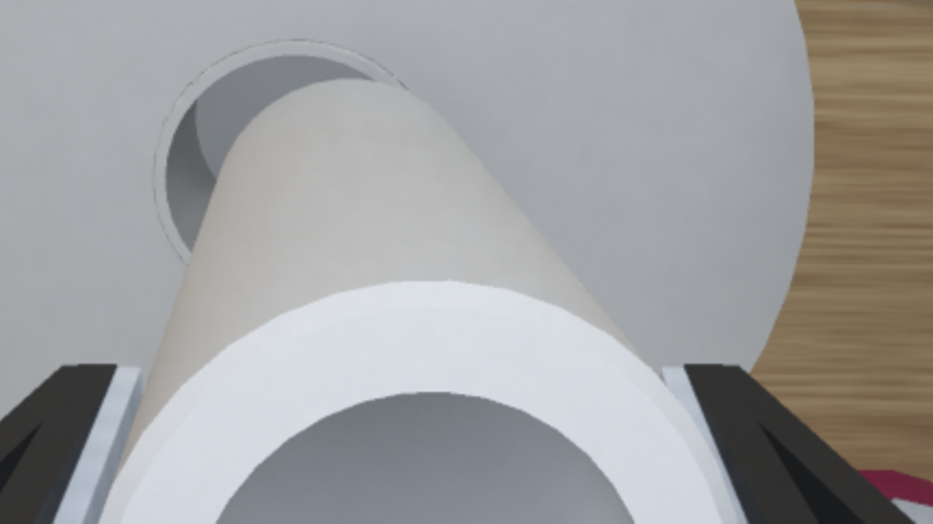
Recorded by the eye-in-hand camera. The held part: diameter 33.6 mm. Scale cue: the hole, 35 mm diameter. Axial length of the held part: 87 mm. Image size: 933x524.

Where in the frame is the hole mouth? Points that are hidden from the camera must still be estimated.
(296, 182)

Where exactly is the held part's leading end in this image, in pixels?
(348, 213)

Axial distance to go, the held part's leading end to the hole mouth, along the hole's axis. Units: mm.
10.7 mm

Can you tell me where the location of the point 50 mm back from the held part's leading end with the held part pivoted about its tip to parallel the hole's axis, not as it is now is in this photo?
(334, 458)

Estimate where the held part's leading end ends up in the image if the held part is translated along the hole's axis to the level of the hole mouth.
(350, 181)

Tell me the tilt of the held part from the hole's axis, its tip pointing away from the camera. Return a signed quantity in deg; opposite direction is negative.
10

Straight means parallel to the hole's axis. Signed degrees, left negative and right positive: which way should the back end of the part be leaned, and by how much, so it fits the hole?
-3°
